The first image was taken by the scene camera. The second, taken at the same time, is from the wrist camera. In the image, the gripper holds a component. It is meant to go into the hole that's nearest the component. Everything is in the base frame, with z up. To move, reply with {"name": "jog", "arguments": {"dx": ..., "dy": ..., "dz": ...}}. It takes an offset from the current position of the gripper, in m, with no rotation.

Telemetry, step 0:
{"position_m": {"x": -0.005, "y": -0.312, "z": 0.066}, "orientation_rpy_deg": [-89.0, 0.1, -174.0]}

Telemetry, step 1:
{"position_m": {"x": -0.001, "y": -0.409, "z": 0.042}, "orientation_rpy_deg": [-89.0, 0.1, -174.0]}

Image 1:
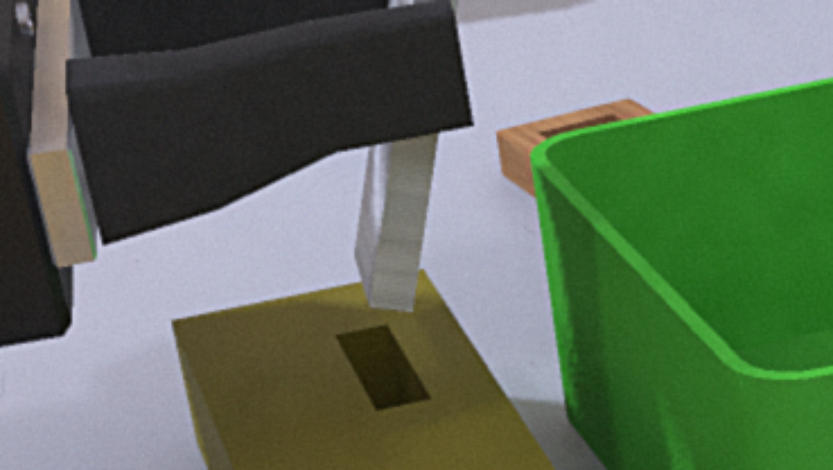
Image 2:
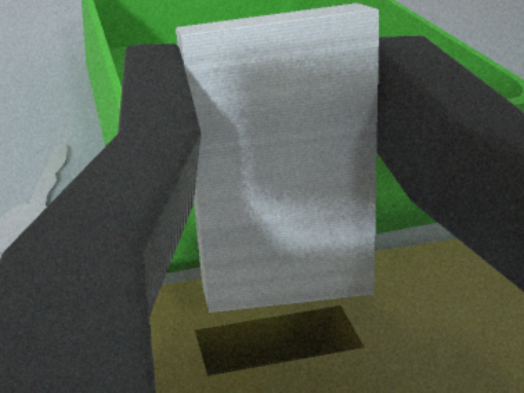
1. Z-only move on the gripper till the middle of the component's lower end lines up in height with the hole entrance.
{"name": "jog", "arguments": {"dx": 0.000, "dy": 0.000, "dz": -0.014}}
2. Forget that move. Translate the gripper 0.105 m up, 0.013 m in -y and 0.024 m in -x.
{"name": "jog", "arguments": {"dx": -0.024, "dy": -0.013, "dz": 0.105}}
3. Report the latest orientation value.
[-89.0, 0.1, -174.0]
